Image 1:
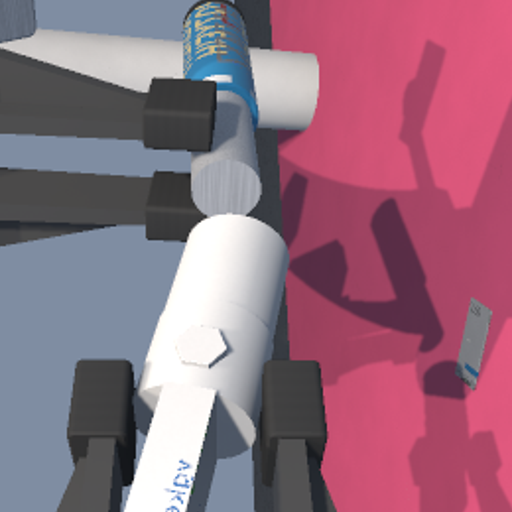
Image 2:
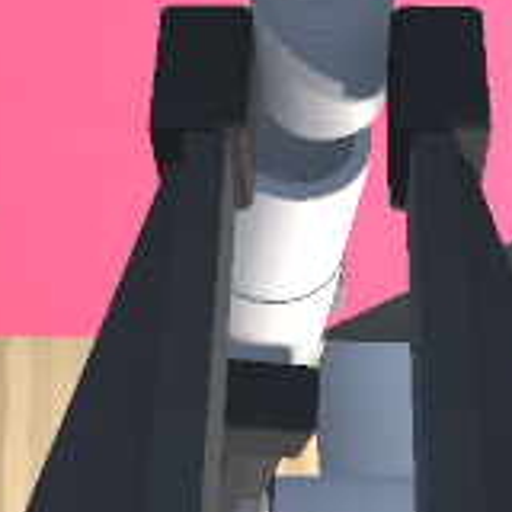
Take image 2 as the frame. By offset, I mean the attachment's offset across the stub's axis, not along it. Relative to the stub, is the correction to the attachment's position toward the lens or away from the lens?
Toward the lens
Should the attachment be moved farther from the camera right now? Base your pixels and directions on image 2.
No
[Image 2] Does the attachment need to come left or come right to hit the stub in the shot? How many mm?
Right, 4.2 mm
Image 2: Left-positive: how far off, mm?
4.2 mm
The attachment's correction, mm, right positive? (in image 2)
4.2 mm
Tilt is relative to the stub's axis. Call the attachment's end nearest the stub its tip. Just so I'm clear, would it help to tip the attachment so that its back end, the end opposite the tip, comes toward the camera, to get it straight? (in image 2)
No
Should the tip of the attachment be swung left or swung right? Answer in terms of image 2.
It should be swung left.
